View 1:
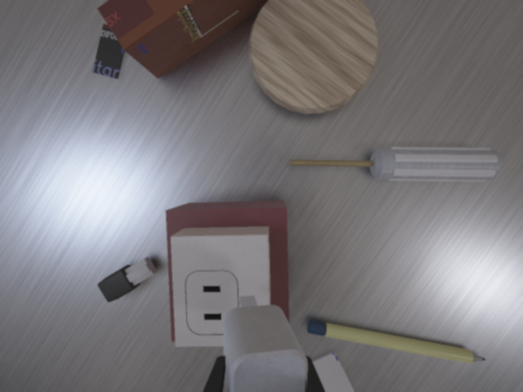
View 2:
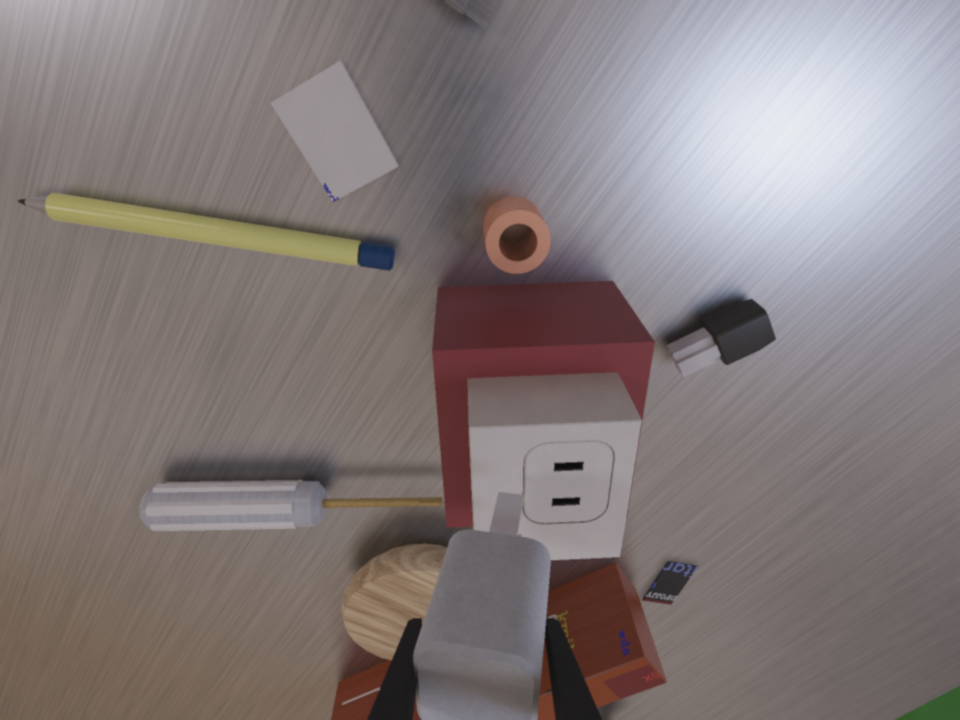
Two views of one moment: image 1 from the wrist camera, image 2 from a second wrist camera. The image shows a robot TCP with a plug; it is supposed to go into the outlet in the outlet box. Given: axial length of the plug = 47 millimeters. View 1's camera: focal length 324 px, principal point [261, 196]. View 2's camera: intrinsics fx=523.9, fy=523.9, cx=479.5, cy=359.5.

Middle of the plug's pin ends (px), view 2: [510, 514]
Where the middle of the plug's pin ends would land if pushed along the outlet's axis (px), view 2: [507, 487]
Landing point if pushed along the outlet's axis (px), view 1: [248, 302]
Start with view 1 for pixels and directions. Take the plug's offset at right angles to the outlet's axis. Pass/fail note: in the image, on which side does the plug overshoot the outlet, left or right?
Right
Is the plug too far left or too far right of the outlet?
right
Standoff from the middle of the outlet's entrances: 9.7 mm
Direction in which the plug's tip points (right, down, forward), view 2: [0.18, -0.42, 0.89]
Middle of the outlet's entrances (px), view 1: [212, 302]
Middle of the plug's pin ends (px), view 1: [246, 311]
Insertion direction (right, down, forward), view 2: [-0.03, -0.50, 0.86]
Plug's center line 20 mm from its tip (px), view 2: [498, 577]
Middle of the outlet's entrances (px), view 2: [567, 484]
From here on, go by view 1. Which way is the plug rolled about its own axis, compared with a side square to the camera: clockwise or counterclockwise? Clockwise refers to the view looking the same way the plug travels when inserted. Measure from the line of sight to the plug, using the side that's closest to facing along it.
Clockwise
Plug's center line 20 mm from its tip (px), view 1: [254, 339]
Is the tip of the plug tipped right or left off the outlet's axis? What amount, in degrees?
13.4° left
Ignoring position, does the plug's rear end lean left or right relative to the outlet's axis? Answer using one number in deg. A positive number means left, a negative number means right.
-13.4
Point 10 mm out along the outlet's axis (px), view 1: [207, 312]
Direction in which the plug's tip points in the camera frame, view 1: [-0.18, -0.14, 0.97]
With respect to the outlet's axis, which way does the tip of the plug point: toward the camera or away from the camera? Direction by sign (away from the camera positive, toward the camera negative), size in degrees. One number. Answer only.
-0.6
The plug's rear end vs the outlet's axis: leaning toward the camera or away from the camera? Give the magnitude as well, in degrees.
0.6° away
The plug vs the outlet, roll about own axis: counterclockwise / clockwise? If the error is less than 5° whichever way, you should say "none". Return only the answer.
none
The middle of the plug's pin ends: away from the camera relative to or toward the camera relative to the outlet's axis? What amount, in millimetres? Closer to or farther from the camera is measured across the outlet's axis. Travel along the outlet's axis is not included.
5.5 mm toward
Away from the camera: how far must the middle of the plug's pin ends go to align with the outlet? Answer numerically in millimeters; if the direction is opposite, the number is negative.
5.5
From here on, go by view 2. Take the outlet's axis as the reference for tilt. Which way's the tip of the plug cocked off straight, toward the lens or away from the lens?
Away
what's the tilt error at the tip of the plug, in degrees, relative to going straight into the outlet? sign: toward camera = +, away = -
-7.2°
